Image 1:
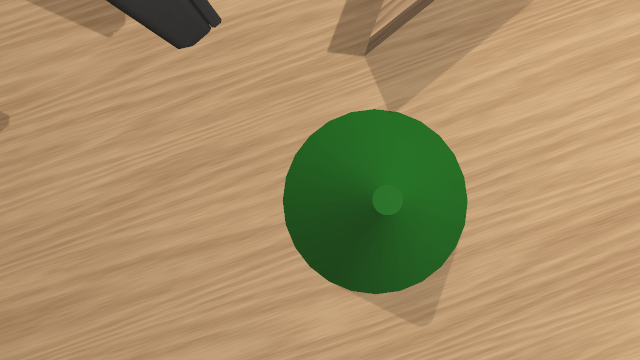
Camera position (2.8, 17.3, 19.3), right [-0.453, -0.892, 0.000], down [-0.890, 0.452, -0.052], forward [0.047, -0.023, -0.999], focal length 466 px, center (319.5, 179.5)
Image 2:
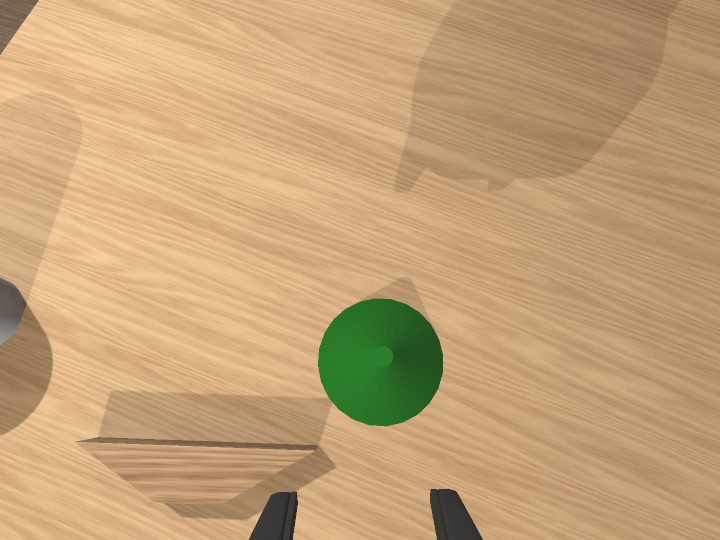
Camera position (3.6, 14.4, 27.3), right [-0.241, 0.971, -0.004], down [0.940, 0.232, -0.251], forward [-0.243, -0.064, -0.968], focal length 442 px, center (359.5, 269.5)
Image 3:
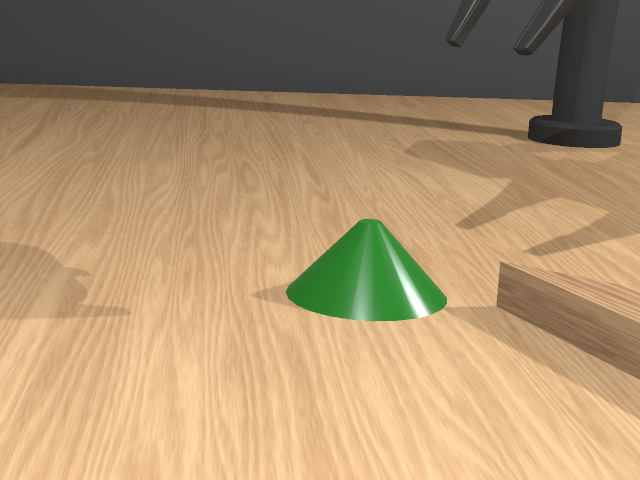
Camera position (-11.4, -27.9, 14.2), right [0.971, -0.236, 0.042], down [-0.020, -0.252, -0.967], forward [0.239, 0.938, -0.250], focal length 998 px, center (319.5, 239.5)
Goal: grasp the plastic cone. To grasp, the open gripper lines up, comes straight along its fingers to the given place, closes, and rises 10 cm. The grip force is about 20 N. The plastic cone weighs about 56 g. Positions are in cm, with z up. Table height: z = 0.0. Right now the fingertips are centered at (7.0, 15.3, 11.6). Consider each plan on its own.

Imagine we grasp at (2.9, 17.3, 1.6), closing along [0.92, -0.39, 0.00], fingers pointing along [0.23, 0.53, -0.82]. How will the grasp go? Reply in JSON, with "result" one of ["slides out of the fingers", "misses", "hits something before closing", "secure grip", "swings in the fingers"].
{"result": "slides out of the fingers"}

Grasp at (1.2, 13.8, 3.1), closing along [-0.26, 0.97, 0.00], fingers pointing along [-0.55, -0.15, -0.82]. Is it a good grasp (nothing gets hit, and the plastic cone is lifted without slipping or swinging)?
No.
